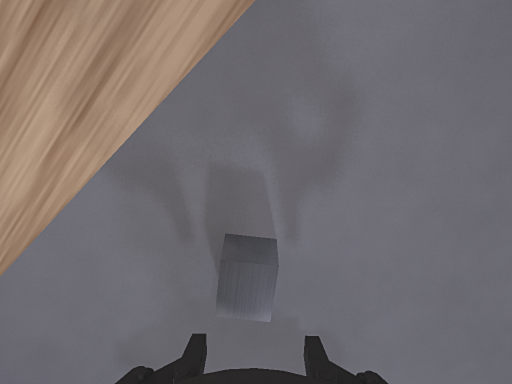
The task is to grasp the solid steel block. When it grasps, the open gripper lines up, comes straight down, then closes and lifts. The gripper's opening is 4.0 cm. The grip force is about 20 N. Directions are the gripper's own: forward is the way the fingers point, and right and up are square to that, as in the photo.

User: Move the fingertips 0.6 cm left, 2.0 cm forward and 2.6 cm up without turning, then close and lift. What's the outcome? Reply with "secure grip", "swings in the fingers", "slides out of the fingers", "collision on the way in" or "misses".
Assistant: secure grip

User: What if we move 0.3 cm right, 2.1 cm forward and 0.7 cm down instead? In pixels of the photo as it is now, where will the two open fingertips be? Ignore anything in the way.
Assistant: (219, 326) and (305, 327)

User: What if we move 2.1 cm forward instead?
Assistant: (212, 312) and (299, 314)

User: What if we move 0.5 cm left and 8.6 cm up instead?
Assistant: (186, 138) and (303, 140)
